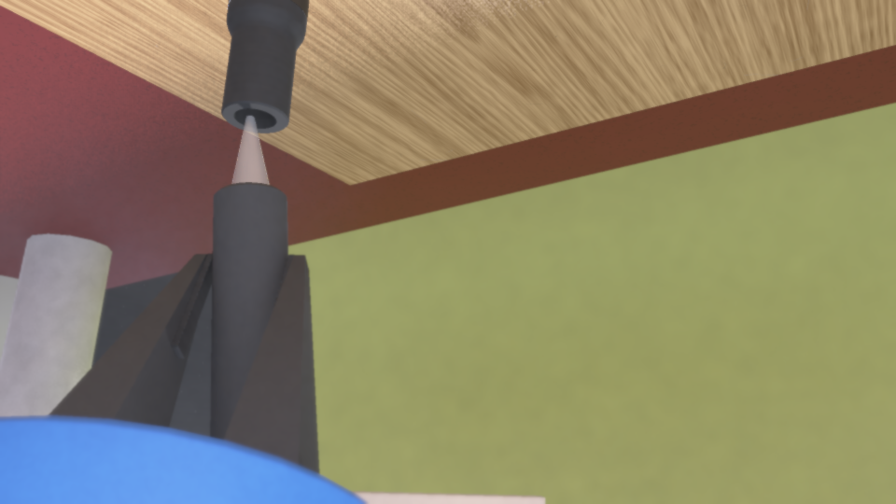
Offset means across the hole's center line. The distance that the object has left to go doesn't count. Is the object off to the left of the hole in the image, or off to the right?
It's off to the left.

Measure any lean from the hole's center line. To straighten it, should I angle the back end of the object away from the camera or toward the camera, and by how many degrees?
Away from the camera, 2 degrees

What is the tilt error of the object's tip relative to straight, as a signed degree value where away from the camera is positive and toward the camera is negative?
+2°

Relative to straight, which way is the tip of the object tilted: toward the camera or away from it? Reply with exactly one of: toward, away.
away

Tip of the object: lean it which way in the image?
Right

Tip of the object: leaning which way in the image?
Left

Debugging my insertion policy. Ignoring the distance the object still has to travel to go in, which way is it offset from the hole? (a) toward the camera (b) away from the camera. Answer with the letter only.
a

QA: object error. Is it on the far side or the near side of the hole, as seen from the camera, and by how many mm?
Near side, 3.0 mm

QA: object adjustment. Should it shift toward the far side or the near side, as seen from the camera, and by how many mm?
Far side, 3.0 mm
